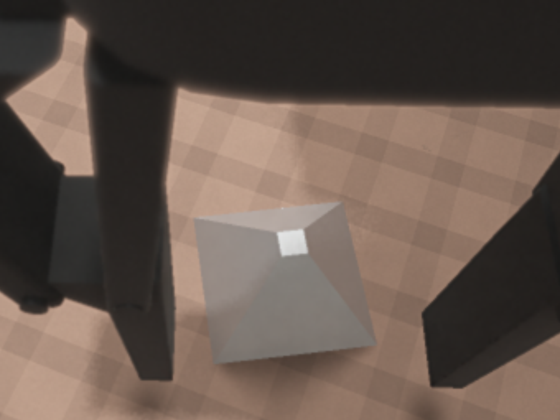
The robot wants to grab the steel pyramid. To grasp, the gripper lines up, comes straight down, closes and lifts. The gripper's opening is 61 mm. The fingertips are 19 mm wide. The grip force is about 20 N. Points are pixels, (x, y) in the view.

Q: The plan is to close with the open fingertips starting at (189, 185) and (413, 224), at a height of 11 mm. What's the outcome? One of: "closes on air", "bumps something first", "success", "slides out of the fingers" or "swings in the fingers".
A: slides out of the fingers
